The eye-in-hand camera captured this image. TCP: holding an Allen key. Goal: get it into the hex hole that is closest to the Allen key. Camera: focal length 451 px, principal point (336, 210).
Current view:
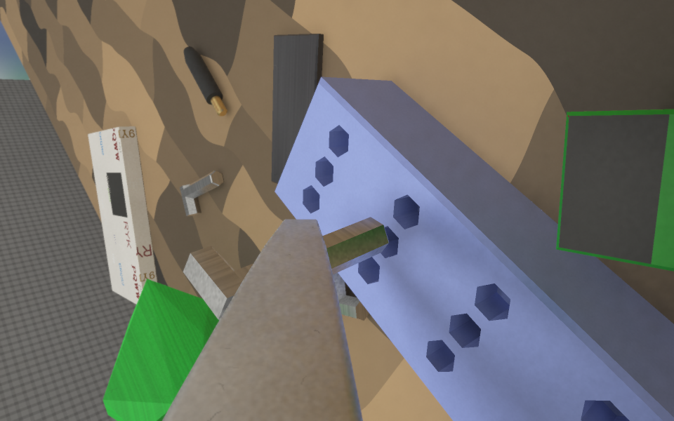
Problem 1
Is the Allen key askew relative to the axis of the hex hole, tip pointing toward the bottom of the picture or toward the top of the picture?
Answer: Up

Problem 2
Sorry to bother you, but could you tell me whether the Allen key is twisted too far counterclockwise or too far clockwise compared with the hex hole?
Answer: Counterclockwise

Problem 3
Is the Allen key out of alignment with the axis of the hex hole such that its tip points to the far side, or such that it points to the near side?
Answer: Near side

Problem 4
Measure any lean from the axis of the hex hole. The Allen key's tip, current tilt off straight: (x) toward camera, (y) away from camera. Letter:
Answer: x

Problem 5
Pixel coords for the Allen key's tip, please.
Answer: (377, 233)

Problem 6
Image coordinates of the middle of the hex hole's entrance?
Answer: (406, 212)

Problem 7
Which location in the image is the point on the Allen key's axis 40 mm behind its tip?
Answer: (228, 297)

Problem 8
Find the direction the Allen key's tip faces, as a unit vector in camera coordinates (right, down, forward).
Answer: [0.80, -0.29, 0.52]

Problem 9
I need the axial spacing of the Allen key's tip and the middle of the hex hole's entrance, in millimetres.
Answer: 12.1 mm

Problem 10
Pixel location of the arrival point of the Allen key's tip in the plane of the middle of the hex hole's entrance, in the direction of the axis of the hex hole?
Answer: (407, 225)

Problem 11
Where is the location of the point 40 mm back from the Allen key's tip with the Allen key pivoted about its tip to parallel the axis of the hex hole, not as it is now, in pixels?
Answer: (236, 274)
